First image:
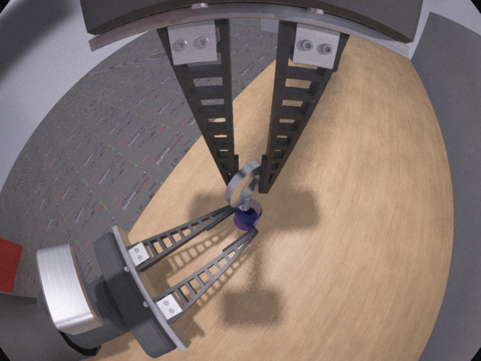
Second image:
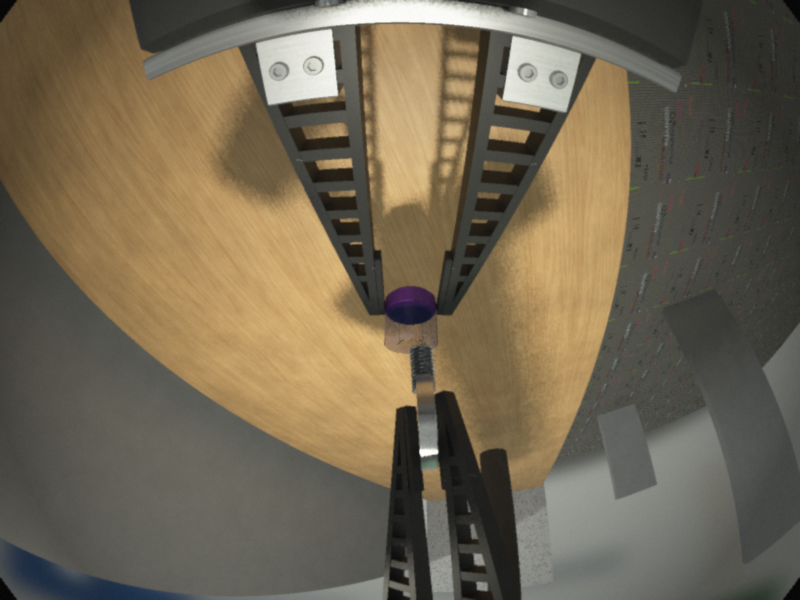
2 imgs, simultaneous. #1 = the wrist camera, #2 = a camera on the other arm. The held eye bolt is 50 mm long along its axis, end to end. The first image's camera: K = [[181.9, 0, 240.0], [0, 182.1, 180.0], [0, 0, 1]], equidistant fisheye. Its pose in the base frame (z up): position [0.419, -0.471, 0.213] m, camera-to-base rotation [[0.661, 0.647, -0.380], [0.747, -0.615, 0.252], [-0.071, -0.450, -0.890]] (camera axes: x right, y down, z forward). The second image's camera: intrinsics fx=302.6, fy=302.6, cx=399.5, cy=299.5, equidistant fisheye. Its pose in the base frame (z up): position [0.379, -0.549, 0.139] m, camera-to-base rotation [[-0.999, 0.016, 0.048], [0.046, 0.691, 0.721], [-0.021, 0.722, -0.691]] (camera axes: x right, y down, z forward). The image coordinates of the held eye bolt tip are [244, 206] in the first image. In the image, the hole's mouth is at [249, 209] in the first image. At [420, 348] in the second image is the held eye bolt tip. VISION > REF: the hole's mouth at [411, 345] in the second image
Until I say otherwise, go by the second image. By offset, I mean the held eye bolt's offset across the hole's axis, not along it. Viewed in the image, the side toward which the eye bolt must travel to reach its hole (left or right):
Left

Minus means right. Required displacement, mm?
4.1 mm

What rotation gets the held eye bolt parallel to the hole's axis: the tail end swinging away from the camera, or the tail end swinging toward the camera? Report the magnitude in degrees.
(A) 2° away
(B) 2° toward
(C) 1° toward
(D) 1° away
A

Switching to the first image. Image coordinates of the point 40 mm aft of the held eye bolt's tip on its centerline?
[248, 176]

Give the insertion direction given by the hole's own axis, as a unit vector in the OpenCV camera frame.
[-0.11, 0.59, 0.80]

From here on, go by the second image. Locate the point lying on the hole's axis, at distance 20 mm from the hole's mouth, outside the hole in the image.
[411, 390]

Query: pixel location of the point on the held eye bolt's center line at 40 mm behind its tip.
[428, 444]

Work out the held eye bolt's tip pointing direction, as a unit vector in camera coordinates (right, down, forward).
[-0.04, -0.85, 0.53]

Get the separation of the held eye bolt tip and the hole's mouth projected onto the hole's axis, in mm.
2.6 mm

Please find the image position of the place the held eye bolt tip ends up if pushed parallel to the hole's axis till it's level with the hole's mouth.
[420, 343]

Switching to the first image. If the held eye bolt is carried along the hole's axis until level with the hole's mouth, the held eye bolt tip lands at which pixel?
[243, 207]
